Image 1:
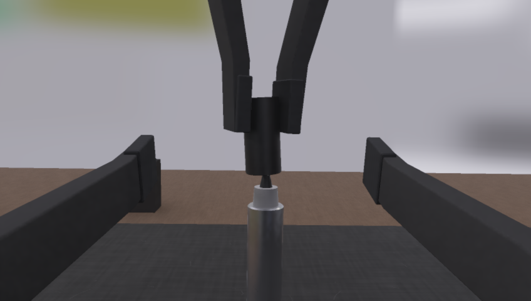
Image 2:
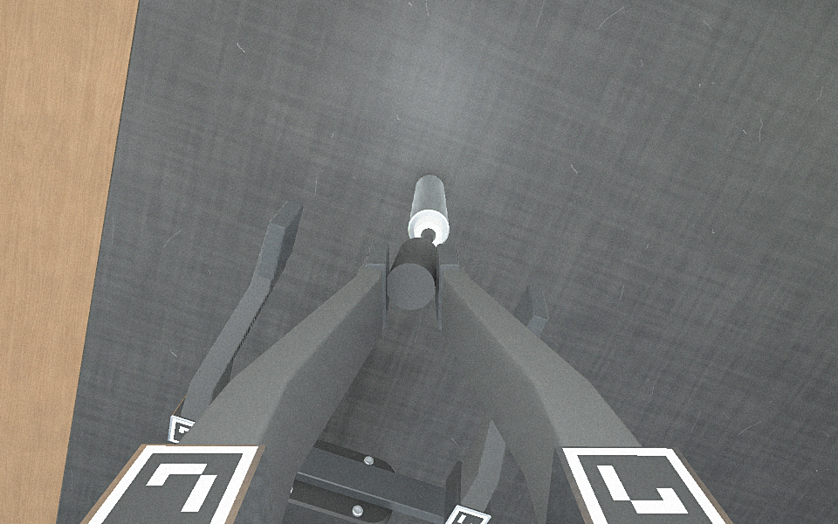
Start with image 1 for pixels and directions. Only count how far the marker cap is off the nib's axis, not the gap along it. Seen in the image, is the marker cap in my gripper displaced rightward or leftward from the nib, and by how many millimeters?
Leftward, 1 mm

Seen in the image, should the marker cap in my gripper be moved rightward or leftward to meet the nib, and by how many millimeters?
Rightward, 1 mm

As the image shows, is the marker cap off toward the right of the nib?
No

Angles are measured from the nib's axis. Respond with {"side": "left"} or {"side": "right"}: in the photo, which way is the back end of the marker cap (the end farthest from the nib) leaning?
{"side": "left"}

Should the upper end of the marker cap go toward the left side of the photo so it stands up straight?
No

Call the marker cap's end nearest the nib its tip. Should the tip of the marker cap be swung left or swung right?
It should be swung left.

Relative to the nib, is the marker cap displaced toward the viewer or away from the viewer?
Toward the viewer

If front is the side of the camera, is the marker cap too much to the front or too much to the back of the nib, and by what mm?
Too much to the front, 7 mm.

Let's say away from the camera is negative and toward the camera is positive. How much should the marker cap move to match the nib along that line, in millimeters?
-7 mm
